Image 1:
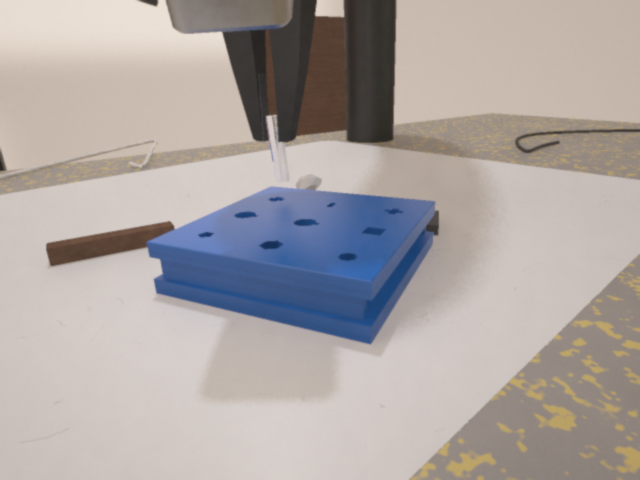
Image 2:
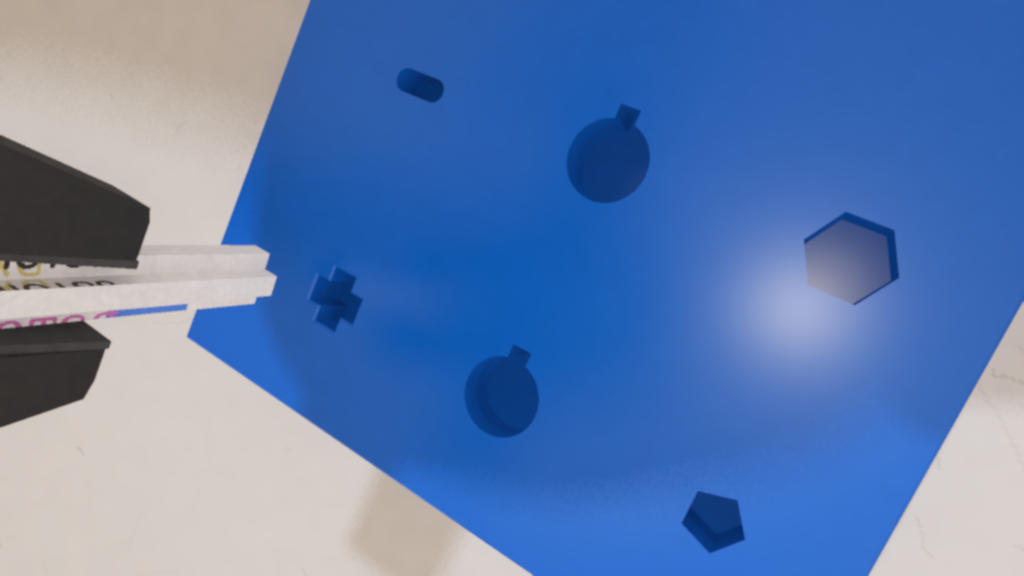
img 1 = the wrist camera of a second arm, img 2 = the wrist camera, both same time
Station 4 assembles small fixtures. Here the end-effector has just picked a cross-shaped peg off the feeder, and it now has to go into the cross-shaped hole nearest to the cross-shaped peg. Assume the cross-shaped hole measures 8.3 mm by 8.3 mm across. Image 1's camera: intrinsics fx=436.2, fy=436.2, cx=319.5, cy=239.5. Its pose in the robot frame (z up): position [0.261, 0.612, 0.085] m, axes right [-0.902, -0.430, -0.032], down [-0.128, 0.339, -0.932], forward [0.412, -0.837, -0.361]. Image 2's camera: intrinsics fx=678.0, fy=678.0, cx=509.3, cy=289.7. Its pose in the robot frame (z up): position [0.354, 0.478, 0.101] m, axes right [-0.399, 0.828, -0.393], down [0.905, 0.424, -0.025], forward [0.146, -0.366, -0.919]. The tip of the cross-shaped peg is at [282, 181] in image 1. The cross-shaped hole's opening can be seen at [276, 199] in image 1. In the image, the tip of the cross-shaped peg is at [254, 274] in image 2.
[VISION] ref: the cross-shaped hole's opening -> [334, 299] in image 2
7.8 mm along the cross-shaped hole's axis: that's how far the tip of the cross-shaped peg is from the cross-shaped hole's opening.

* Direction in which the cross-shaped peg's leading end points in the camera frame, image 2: [0.43, -0.06, 0.90]
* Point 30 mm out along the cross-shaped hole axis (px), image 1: [272, 140]
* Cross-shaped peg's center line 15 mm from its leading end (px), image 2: [153, 279]
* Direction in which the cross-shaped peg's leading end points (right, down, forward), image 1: [0.11, 0.94, 0.32]
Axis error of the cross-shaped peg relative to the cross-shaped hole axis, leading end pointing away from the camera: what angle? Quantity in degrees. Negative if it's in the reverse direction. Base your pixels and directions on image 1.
-3
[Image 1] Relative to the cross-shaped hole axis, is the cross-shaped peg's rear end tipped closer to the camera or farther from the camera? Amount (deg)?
3° farther
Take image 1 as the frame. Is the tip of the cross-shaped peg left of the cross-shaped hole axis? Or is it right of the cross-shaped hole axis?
Right
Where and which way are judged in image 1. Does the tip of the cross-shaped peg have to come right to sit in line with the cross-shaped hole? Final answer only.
No
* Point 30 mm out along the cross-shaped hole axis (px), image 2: [144, 295]
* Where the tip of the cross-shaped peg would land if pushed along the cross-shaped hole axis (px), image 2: [294, 277]
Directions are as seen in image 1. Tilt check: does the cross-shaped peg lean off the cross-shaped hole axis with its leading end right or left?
Right
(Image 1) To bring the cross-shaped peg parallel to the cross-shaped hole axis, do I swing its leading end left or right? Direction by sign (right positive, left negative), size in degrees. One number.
-4
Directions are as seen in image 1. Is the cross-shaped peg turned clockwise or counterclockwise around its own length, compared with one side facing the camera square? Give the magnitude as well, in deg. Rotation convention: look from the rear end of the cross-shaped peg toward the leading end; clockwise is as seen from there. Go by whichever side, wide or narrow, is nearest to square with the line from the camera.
Hard to tell from this view: somewhere between 62° clockwise and 27° clockwise. I'd look again from closer, or from another side.
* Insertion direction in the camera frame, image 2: [0.39, 0.02, 0.92]
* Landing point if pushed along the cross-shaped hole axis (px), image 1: [283, 195]
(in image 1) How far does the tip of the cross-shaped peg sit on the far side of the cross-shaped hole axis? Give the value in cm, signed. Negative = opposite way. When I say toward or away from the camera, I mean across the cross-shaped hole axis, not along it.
0.7
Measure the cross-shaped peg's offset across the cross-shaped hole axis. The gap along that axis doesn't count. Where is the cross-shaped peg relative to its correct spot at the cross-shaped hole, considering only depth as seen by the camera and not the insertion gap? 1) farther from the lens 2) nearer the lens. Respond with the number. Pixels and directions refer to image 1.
1
